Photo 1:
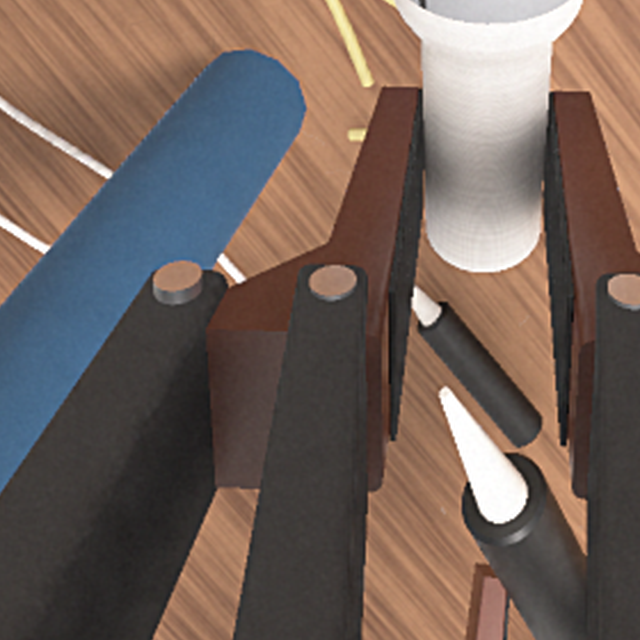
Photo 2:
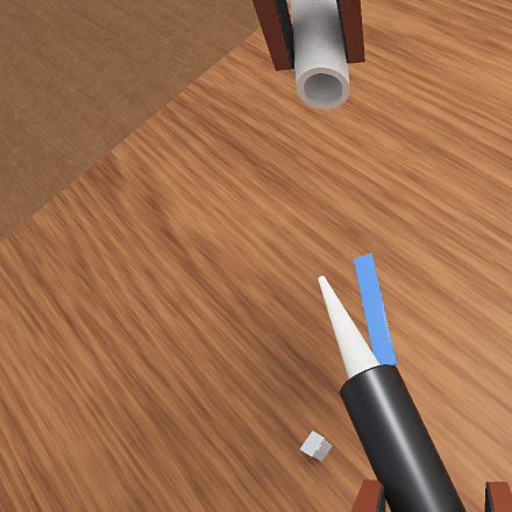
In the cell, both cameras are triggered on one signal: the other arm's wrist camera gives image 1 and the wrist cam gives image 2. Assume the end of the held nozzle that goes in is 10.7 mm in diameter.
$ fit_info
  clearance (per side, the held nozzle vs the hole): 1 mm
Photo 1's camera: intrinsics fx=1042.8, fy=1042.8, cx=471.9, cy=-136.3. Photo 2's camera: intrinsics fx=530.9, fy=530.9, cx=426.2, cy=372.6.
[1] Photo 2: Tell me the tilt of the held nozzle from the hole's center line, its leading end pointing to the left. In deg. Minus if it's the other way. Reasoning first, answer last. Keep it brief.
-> Leading end at x=321, y=278
50 mm back along its center line: x=386, y=419
If it were straight, that would be at x=331, y=435
The difference has a component of 55.1 px to the right
At about 3.5 px/mm, that's 55.1 / 3.5 = 15.7 mm
Its tail end leans asin(15.7 / 50) = 18° that way, so its leading end points to the left
=> 18
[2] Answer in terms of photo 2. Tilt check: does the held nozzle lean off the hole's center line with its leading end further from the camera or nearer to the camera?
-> Further
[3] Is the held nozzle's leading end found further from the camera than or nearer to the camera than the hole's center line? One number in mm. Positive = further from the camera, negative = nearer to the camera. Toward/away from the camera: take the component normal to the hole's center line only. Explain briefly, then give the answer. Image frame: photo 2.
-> Photo 2: leading end at x=321, y=278, hole at x=323, y=89
Photo 1: leading end at x=444, y=392, hole at x=483, y=223
Let g be the gap along the axis, d the offset away from photo 2's camera, and s the offset to the right in photo 2
s ≈ -4.9 mm
In photo 2 it looks 52.3 mm out along the axis: 0.71 g + 0.7 d + 0.01 s = 52.3
In photo 1 it looks 30.7 mm out along the axis: 0.63 g - 0.77 d - 0.12 s = 30.7
Solving: g = 62.2 mm, d = 11.7 mm
=> 11.7
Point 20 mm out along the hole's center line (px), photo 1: x=481, y=306
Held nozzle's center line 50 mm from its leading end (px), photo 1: x=521, y=528
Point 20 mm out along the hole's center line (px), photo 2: x=327, y=140
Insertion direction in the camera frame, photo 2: [-0.12, -0.95, 0.27]
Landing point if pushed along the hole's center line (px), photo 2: x=310, y=116
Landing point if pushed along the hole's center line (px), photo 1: x=442, y=166
